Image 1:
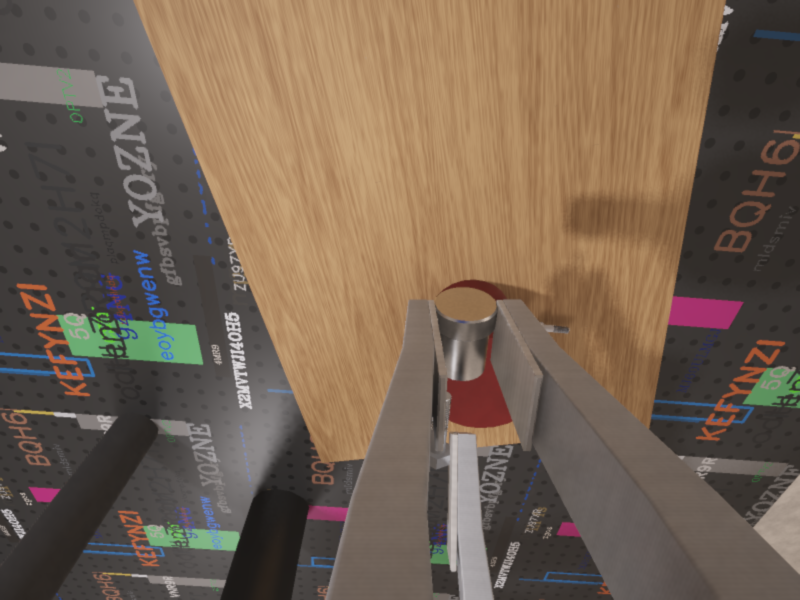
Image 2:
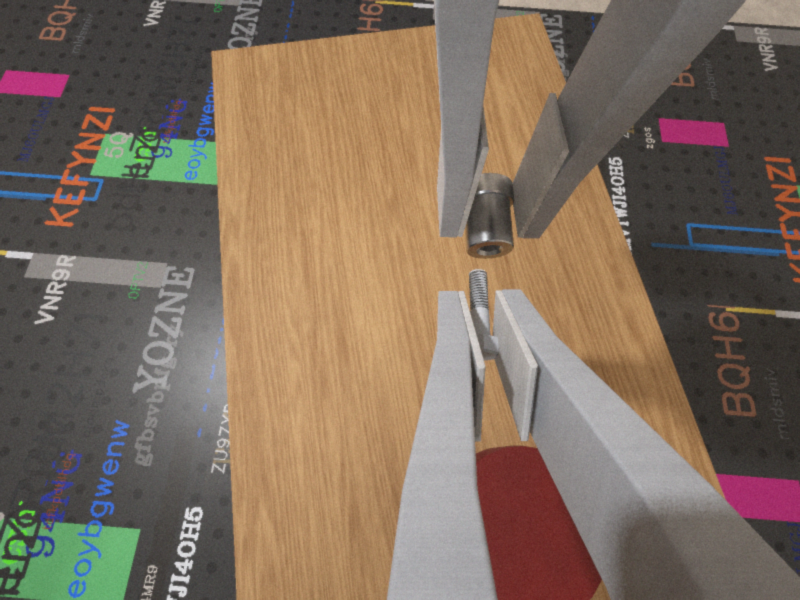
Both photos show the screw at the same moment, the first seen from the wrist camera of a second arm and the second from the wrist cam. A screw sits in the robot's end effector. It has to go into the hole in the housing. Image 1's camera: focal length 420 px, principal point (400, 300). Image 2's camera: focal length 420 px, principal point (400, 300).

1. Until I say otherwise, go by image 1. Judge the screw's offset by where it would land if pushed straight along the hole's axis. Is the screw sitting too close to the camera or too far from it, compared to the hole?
Too close
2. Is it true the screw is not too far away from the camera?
Yes
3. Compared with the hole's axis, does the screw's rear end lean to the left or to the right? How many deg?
1.9° left
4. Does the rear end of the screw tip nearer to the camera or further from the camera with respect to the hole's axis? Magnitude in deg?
10.1° nearer
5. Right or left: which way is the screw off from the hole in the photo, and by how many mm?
Left, 5.0 mm
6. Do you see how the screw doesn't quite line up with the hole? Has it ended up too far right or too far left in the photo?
It's ended up too far left.
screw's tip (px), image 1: (442, 395)
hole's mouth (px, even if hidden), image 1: (460, 364)
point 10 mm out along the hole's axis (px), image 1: (458, 386)
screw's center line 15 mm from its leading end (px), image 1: (439, 430)
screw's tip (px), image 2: (477, 273)
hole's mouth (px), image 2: (489, 250)
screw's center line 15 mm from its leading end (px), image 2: (479, 315)
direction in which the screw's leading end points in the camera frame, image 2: [0.04, -0.90, 0.43]
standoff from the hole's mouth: 9.9 mm
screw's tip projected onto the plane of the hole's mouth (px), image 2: (476, 245)
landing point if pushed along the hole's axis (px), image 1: (444, 373)
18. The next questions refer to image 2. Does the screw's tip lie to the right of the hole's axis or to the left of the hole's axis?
left
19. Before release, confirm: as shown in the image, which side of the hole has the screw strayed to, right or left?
Left
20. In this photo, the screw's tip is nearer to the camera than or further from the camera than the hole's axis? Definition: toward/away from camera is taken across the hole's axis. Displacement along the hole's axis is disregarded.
nearer
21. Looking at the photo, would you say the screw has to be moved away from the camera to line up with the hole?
Yes
